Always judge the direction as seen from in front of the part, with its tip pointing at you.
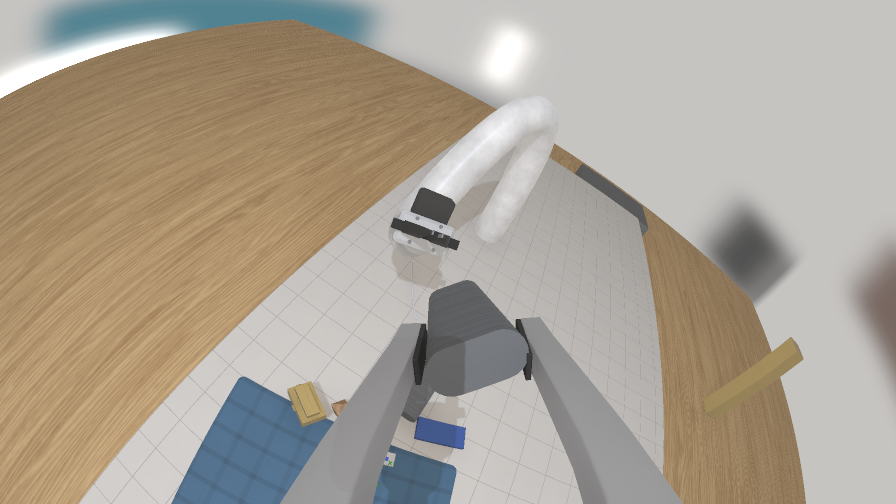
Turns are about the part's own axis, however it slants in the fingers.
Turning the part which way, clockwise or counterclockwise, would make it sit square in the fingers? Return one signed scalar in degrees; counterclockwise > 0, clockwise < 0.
16
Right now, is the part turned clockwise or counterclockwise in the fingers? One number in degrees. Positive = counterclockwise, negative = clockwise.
-16
